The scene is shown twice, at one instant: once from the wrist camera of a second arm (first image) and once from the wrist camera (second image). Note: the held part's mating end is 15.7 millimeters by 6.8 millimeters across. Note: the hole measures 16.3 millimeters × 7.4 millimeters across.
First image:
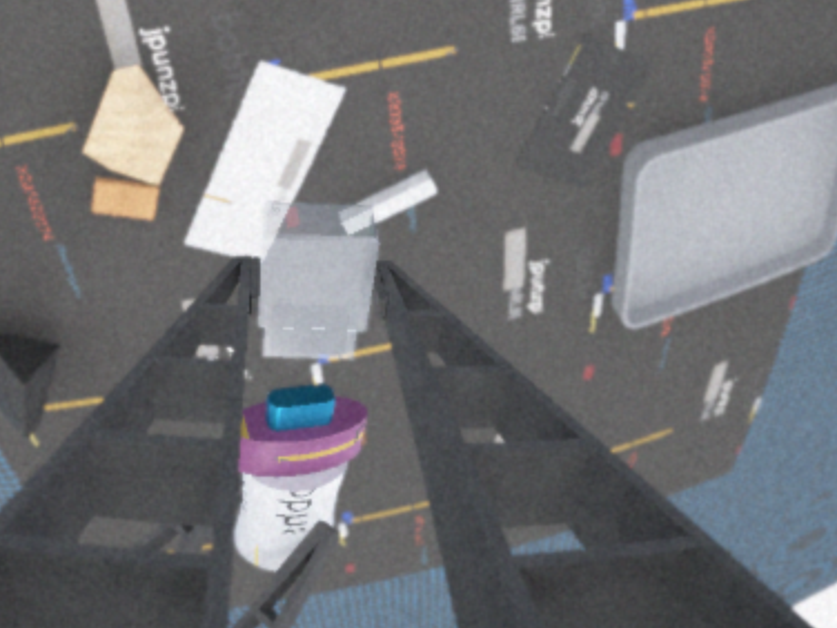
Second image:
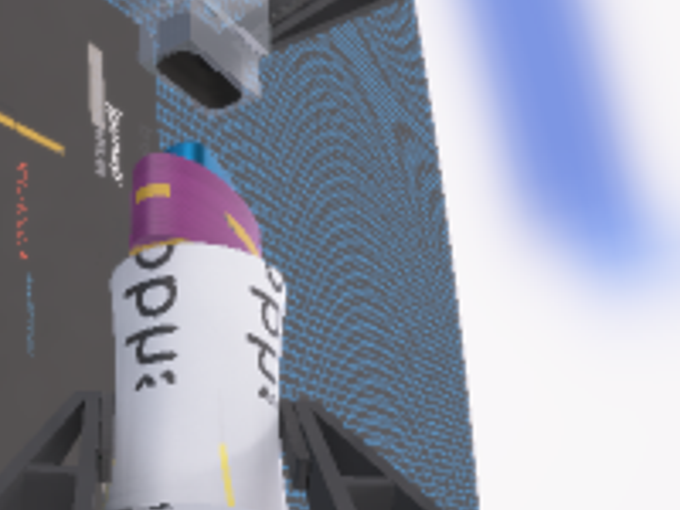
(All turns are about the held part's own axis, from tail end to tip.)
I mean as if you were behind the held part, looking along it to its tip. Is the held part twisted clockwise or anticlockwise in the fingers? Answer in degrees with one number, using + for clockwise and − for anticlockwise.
-28
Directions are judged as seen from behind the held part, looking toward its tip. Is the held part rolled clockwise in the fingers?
no
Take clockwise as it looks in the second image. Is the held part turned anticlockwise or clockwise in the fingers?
anticlockwise
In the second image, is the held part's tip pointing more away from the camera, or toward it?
away
